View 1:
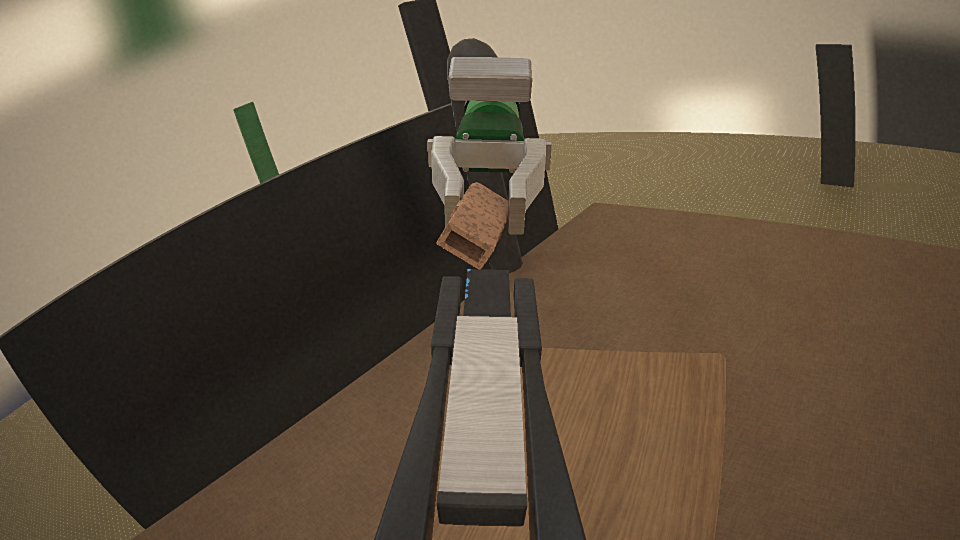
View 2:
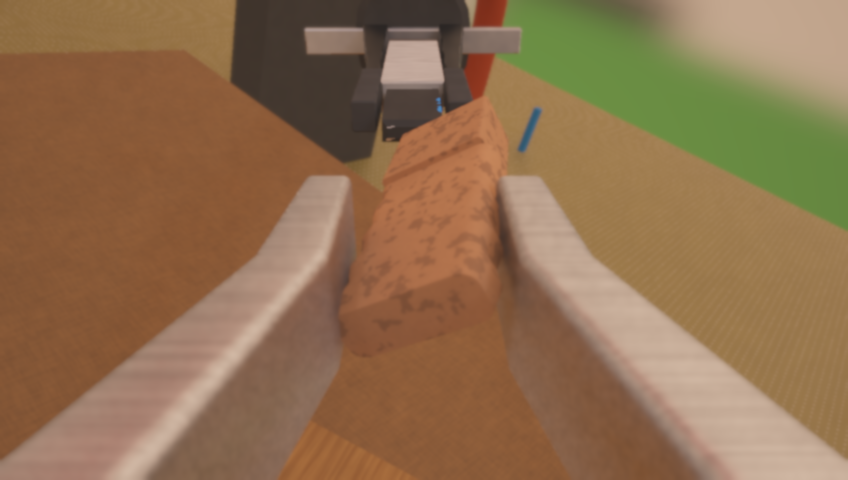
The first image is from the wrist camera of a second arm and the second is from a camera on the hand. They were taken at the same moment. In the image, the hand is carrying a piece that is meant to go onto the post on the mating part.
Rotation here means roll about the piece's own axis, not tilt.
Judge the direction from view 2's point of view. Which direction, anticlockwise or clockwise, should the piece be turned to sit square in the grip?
Clockwise
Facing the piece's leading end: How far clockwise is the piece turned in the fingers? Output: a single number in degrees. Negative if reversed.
29.2
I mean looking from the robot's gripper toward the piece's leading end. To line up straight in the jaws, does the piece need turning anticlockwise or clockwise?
Clockwise
